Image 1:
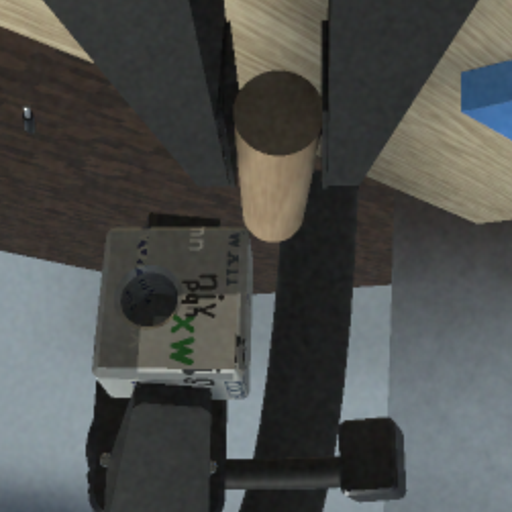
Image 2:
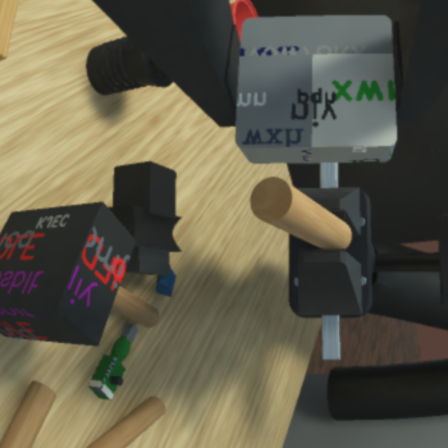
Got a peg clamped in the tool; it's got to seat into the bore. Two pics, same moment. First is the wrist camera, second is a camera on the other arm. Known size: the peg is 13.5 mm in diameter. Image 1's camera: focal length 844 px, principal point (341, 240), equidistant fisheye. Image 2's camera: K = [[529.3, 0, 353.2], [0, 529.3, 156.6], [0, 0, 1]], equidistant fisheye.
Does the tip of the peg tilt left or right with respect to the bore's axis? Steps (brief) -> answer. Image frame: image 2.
Tip at (270, 199)
50 mm back along its center line: (323, 229)
If it were straight, that would be at (288, 222)
The difference has a component of 31.0 px right
At about 2.63 px/mm, that's 31.0 / 2.63 = 11.8 mm
Its rear end leans asin(11.8 / 50) = 14° that way, so its tip points left
Answer: Left
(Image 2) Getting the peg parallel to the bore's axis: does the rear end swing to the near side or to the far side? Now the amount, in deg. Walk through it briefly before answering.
Tip at (270, 199)
50 mm back along its center line: (323, 229)
If it were straight, that would be at (288, 222)
The difference has a component of 19.3 px to the near side
At about 2.61 px/mm, that's 19.3 / 2.61 = 7.4 mm
Its rear end leans asin(7.4 / 50) = 9° that way, so its tip points to the far side
Answer: 9° to the far side
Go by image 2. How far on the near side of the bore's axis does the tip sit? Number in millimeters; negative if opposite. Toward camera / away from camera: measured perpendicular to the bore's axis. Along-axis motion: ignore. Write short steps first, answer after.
Image 2: tip at (270, 199), bore at (318, 85)
Image 1: tip at (273, 212), bore at (148, 296)
Let g be the gap along the axis, d the offset away from image 2's camera, and s the offset to the right in image 2
s ≈ -23.2 mm
In image 2 it looks 30.8 mm out along the axis: 0.38 g - 0.9 d - 0.19 s = 30.8
In image 1 it looks 5.1 mm out along the axis: 0.43 g + 0.65 d - 0.62 s = 5.1
Solving: g = 13.9 mm, d = -23.5 mm
Answer: 23.5
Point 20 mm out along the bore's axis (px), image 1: (130, 259)
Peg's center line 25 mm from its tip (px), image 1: (274, 182)
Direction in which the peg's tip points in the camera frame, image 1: [-0.09, 0.19, 0.98]
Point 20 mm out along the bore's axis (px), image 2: (321, 109)
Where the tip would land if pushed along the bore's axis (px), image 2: (263, 190)
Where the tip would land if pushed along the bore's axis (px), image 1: (276, 240)
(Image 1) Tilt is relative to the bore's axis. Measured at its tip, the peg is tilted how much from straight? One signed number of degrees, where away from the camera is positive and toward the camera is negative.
+16°
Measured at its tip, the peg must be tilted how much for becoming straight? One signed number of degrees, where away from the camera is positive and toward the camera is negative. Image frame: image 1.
-16°
